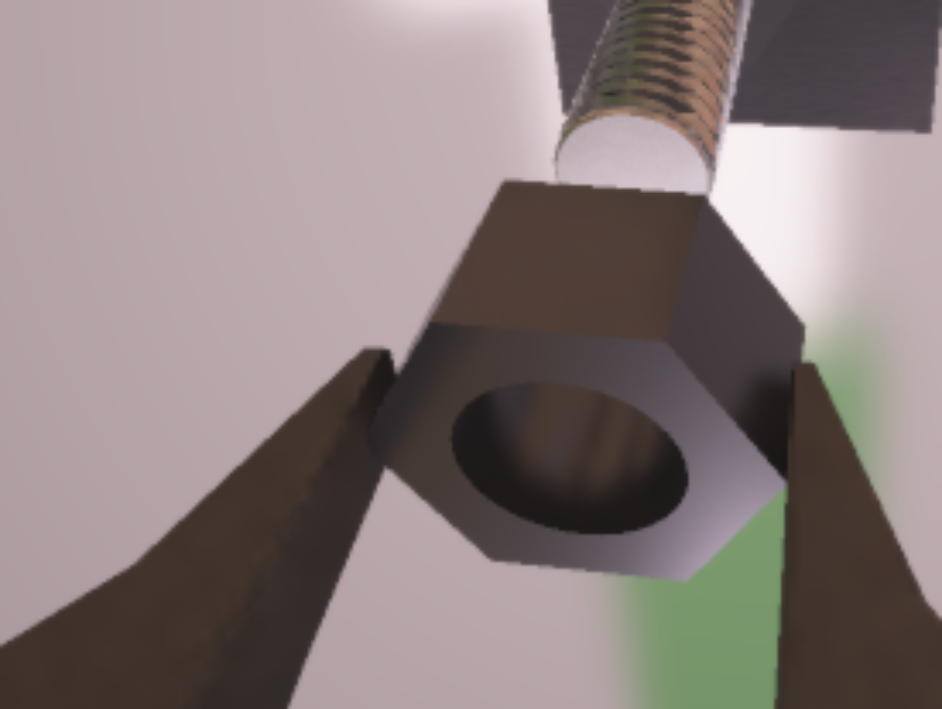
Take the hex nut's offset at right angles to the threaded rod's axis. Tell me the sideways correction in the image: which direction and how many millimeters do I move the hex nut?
Left, 3.2 mm
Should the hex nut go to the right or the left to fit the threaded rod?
It should go to the left.
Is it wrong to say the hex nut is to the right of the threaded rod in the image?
No
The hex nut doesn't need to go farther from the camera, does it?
Yes, it does.
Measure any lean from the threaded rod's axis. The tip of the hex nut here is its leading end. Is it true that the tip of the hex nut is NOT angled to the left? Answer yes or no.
yes
